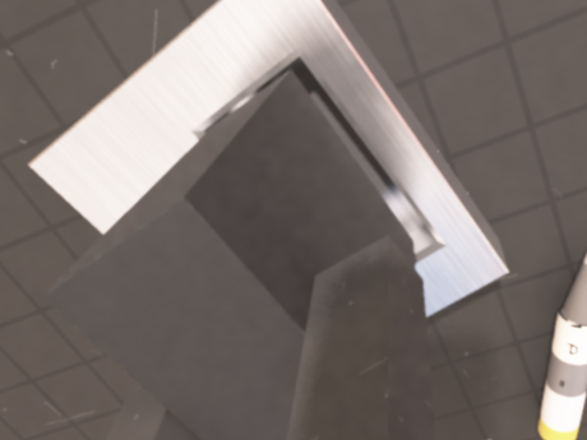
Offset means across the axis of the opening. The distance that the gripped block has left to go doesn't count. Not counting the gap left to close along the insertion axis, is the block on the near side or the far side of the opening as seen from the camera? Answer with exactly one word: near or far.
near
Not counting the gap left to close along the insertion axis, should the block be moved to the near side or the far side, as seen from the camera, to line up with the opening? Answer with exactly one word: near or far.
far
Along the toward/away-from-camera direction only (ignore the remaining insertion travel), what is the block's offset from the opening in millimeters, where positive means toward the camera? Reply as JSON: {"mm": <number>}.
{"mm": 2}
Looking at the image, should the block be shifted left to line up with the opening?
No
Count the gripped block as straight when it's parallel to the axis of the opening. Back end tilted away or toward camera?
toward
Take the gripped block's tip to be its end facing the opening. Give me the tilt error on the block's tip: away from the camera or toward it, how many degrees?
Away from the camera, 2°
